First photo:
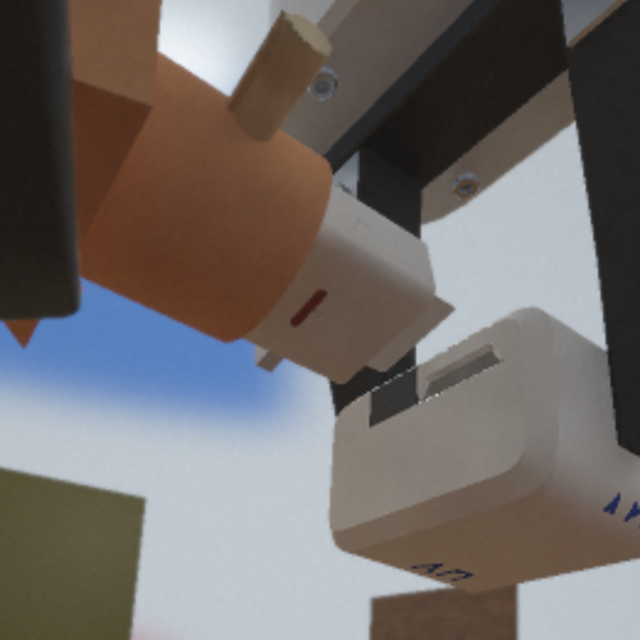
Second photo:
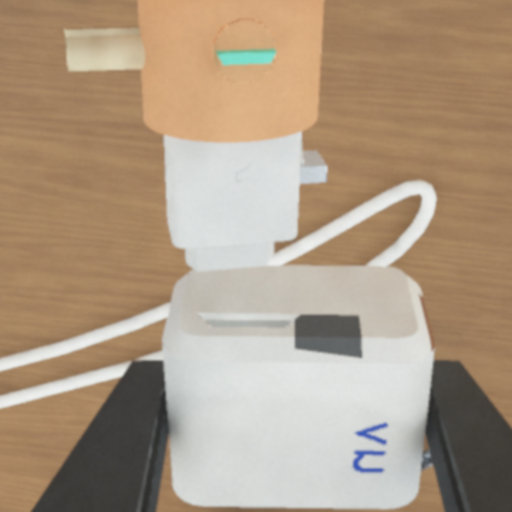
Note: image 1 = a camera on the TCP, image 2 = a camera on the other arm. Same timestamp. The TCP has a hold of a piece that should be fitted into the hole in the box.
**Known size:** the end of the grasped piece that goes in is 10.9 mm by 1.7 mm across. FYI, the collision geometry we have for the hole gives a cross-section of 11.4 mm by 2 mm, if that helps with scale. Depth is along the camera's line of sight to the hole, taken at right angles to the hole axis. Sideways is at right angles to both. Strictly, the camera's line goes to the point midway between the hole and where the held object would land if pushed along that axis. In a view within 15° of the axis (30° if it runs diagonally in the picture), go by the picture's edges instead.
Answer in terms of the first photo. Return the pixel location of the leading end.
[417, 336]

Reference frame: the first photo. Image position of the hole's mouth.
[455, 373]

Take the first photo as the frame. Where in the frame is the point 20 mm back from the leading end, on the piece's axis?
[260, 251]

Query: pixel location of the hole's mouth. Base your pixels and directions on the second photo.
[248, 320]

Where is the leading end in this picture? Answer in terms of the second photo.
[231, 265]

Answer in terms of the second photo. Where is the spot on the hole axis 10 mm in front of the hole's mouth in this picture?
[247, 251]

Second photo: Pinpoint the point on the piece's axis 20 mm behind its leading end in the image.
[231, 110]

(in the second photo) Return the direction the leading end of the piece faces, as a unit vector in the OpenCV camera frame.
[-0.02, 0.87, 0.50]

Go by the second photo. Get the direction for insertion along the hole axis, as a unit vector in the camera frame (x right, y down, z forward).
[0.00, 0.88, 0.48]

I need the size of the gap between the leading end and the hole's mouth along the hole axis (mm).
8.1

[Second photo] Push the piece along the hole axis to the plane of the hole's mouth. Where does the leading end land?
[232, 320]

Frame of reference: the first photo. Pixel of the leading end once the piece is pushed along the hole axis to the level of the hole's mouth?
[469, 365]

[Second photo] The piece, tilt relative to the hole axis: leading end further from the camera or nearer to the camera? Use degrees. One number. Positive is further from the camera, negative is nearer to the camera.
+1.2

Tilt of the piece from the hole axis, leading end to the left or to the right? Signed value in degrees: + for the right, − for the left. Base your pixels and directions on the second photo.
-1.4

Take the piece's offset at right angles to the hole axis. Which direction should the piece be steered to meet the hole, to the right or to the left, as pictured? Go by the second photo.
It should be steered to the right.

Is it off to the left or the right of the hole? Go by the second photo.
left

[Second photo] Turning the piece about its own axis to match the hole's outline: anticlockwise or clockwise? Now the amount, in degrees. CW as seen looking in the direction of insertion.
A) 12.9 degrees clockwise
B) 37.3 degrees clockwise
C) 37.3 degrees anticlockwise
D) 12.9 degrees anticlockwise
A

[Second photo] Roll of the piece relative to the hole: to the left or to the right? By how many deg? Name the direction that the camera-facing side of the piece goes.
12.9 degrees right

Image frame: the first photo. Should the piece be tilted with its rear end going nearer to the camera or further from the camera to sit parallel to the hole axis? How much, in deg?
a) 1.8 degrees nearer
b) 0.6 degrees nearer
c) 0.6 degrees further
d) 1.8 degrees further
a

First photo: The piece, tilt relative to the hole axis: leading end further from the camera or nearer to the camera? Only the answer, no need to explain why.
Nearer
